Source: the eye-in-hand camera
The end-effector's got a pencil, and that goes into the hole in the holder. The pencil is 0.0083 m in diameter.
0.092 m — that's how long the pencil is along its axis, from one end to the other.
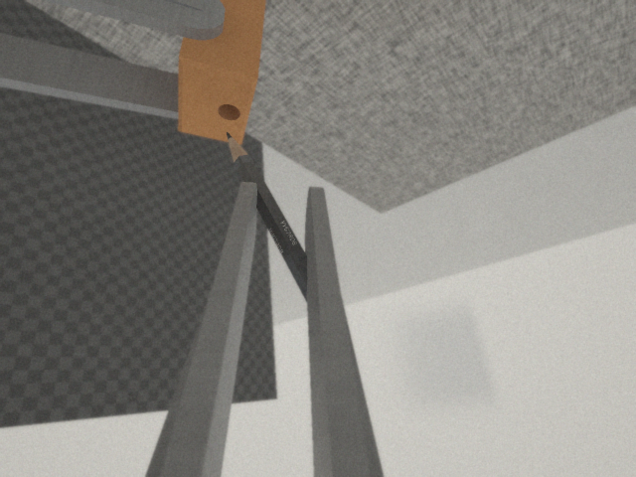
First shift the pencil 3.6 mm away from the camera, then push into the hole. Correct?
No. That move goes the wrong way. Swing the pencil's rear end 25° left and 13° away from the camera, pivoting on its leading end. Move the pencil 3.6 mm towards the camera. Then push it straight in.
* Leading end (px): [227, 133]
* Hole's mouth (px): [229, 112]
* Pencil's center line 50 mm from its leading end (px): [277, 225]
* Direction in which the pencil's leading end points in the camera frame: [-0.46, -0.77, 0.44]
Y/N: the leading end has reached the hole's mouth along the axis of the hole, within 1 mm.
No
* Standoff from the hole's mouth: 7.6 mm
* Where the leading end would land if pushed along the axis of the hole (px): [229, 118]
